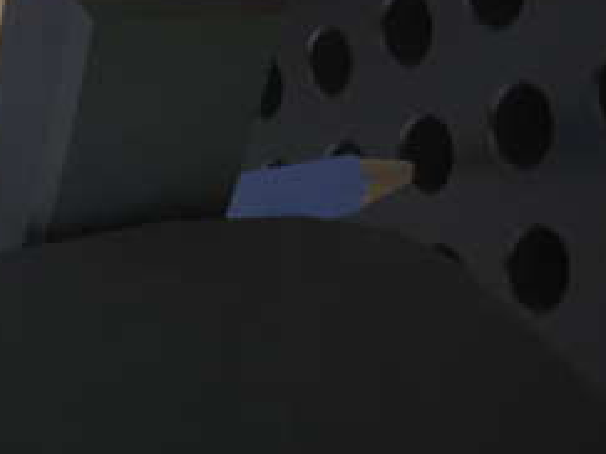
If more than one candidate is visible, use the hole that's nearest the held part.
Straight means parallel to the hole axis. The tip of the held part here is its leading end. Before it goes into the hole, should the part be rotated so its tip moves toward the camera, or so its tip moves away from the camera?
It should be rotated so its tip moves toward the camera.

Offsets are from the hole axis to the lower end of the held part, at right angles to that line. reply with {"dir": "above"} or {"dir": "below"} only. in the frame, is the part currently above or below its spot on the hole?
{"dir": "below"}

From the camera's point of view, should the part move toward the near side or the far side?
Toward the far side.

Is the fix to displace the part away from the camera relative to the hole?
Yes
